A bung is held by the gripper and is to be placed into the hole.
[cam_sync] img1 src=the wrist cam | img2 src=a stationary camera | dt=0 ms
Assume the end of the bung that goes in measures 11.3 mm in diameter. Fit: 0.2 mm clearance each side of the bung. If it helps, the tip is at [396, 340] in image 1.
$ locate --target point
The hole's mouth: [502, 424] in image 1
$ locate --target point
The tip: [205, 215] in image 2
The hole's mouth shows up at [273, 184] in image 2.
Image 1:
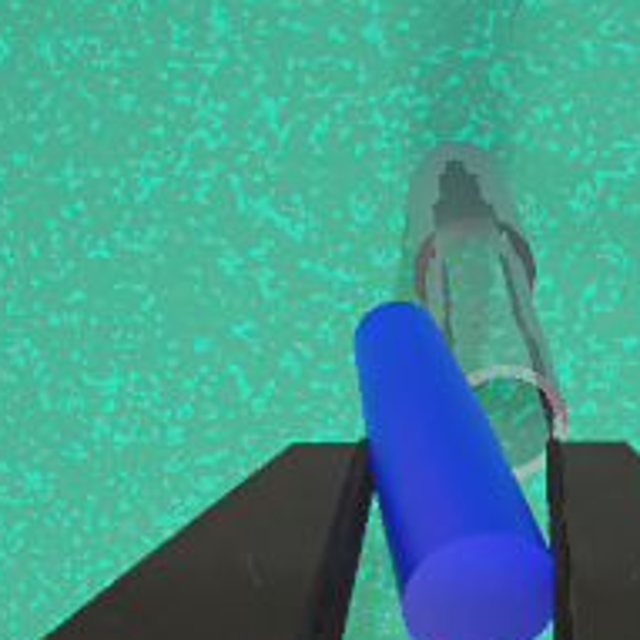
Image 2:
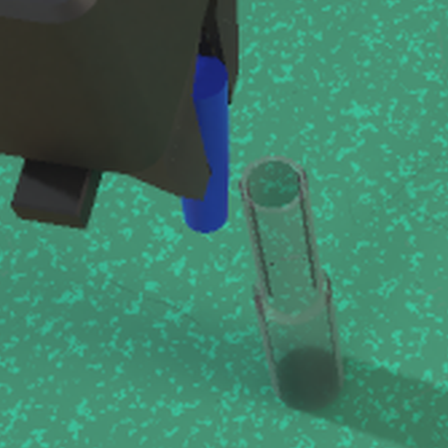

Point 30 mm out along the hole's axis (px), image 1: [532, 579]
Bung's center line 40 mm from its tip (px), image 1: [471, 565]
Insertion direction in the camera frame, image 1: [-0.10, -0.51, 0.85]
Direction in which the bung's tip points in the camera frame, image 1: [-0.23, -0.54, 0.81]
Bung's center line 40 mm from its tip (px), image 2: [197, 91]
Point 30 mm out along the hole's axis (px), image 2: [259, 106]
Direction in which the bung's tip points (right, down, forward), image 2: [-0.12, 0.55, 0.82]
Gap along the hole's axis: 0.002 m
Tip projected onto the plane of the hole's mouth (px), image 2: [206, 220]
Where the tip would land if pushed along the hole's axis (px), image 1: [396, 333]

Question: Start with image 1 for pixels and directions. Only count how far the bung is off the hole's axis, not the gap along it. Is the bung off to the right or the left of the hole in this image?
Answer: The left

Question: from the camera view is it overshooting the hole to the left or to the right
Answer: to the left

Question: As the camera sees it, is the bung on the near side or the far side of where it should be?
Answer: the near side

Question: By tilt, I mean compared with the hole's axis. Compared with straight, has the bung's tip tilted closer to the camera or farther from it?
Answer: Closer to the camera.

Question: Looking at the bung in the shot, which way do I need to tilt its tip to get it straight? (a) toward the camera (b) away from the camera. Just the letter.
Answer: b

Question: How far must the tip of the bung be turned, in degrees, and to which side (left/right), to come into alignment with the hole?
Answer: 7 degrees, right

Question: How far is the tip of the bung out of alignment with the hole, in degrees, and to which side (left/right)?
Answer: 7 degrees, left
